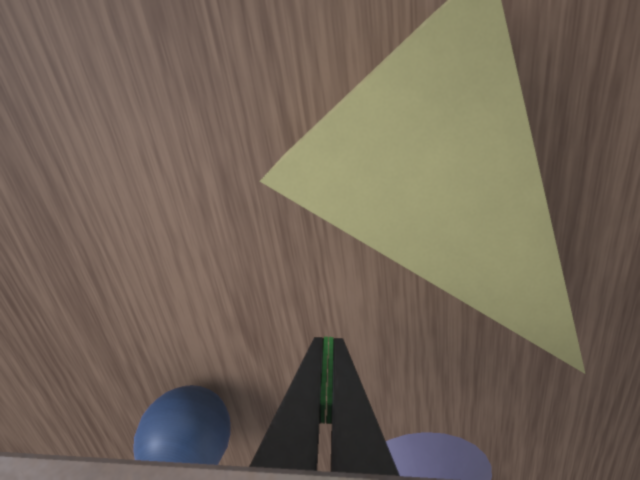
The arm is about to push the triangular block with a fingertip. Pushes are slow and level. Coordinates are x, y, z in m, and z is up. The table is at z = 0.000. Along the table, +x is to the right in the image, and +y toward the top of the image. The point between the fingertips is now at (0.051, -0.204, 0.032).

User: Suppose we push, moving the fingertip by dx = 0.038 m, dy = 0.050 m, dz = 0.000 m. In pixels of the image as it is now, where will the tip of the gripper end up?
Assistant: (470, 203)

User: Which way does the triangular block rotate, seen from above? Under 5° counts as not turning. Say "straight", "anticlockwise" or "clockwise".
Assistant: anticlockwise
